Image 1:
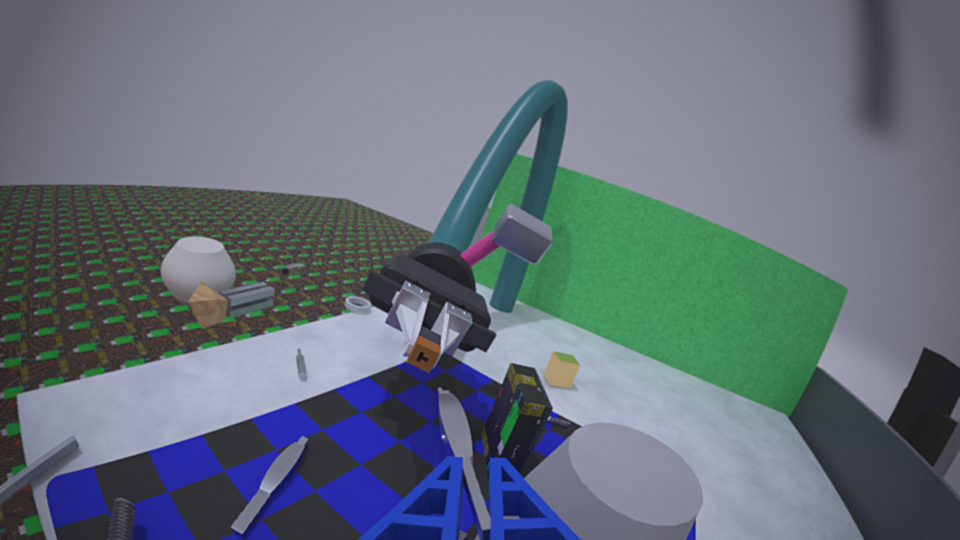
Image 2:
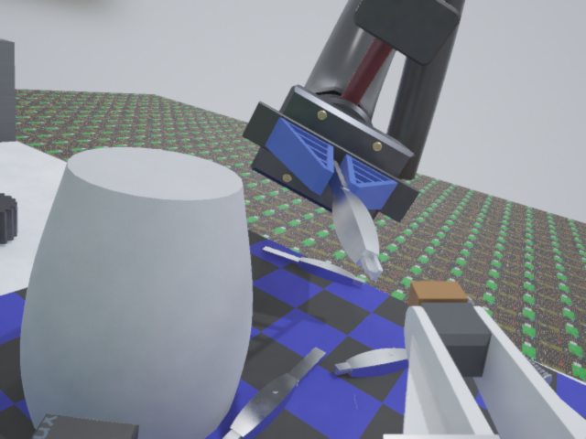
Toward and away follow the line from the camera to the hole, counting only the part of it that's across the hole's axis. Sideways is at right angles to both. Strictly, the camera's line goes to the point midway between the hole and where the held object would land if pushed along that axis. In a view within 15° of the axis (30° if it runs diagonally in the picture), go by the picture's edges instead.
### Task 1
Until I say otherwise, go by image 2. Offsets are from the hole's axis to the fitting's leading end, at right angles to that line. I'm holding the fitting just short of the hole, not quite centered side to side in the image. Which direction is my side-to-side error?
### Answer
Leftward.
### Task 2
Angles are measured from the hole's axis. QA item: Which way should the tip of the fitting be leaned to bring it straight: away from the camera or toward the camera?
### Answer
The tip should be leaned 9° toward the camera.
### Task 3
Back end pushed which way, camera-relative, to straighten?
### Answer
Away from the camera.
